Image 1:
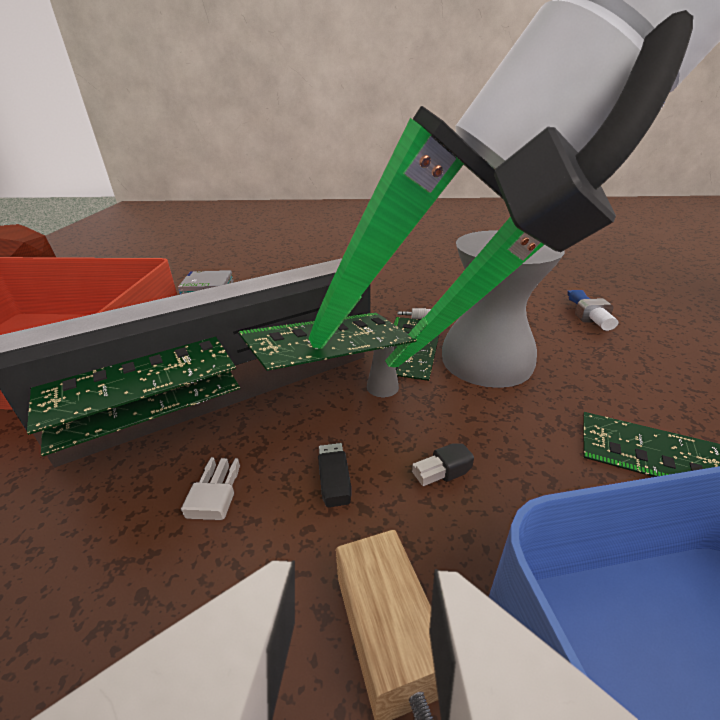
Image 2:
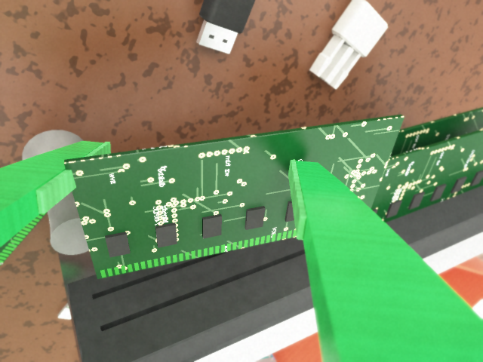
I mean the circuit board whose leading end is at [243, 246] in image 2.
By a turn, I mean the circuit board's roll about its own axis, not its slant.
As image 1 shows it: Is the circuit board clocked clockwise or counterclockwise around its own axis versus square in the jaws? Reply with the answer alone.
counterclockwise

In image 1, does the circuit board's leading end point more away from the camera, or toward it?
away

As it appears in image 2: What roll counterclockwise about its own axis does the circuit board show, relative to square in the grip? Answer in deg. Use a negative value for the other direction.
+23.0

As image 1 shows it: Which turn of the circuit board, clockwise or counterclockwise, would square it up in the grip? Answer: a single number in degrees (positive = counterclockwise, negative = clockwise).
-23.0
